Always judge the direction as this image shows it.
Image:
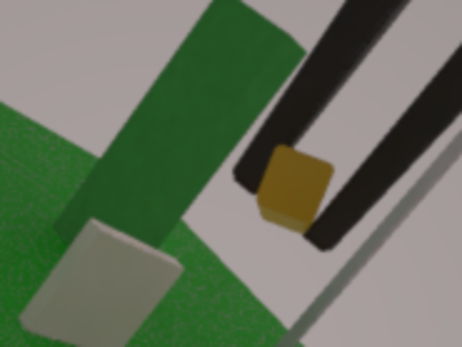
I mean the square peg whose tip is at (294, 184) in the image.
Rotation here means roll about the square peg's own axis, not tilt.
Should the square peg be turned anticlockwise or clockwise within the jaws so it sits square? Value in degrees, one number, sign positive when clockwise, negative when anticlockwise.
17.8
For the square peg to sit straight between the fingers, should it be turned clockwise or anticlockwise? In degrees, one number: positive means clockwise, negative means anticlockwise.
17.8
